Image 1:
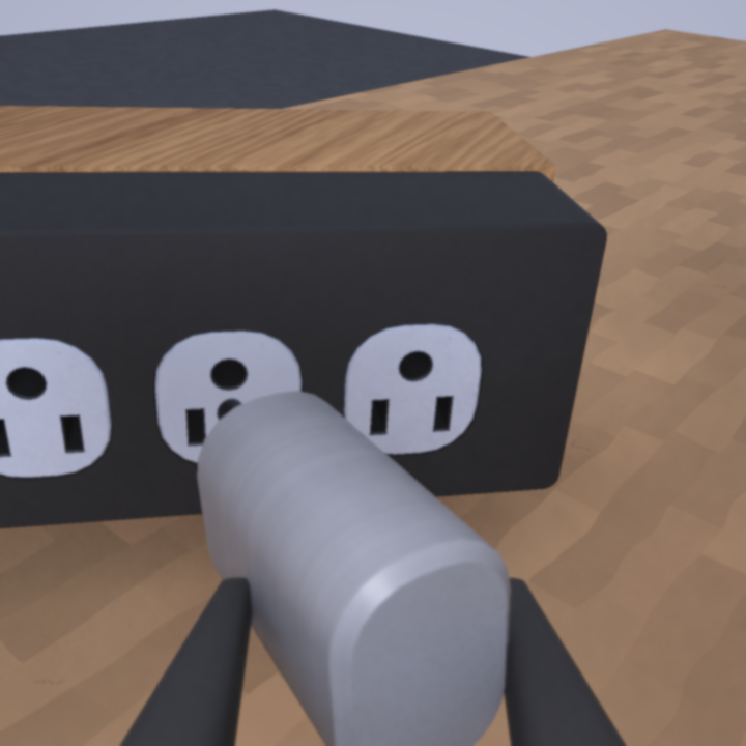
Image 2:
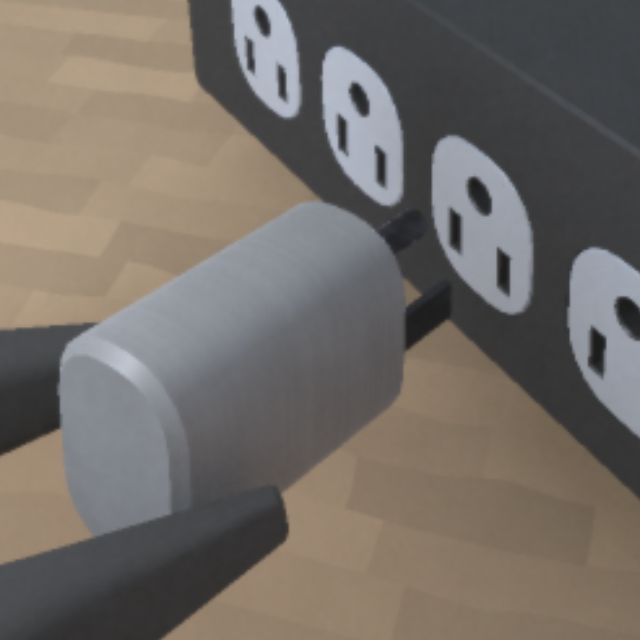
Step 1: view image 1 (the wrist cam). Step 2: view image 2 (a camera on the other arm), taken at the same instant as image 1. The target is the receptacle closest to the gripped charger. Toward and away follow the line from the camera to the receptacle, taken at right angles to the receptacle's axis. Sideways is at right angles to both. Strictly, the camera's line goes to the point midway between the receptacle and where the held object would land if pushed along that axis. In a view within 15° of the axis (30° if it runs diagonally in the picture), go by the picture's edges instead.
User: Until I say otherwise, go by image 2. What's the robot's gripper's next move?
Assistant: Swing the gripped charger's back end 8° toward the top of the picture and 18° to the far side, pivoting on its tip. Roll it 3° clockwise, as seen from its back end. Then guide it straight in.
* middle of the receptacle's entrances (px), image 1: [230, 402]
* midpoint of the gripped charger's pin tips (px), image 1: [232, 440]
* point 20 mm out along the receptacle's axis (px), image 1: [235, 466]
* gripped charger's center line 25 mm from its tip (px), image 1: [292, 510]
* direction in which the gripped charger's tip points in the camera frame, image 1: [-0.48, -0.35, 0.80]
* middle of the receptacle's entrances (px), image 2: [478, 225]
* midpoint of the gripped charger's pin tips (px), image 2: [416, 254]
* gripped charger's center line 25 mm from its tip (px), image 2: [314, 325]
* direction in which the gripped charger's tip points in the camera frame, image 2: [0.65, -0.26, 0.71]
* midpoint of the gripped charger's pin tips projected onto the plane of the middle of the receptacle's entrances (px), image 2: [478, 226]
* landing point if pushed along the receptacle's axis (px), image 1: [230, 402]
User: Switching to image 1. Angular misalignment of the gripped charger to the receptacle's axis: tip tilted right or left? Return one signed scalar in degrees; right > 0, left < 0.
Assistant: -18
